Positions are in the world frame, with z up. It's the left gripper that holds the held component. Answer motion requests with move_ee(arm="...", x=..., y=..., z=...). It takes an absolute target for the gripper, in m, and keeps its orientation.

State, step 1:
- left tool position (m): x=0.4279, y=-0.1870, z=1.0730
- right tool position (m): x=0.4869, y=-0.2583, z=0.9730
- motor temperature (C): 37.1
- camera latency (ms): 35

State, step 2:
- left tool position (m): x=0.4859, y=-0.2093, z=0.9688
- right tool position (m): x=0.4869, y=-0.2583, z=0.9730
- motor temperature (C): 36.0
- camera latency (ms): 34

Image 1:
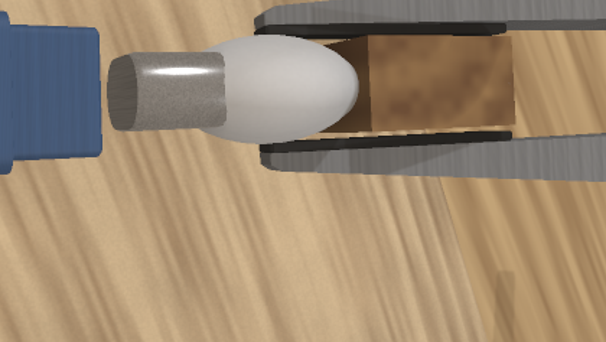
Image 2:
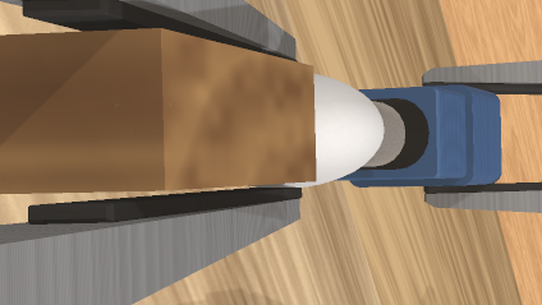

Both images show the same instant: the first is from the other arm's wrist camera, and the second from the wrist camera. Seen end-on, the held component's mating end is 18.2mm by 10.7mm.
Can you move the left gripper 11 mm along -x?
move_ee(arm="left", x=0.4749, y=-0.2093, z=0.9688)
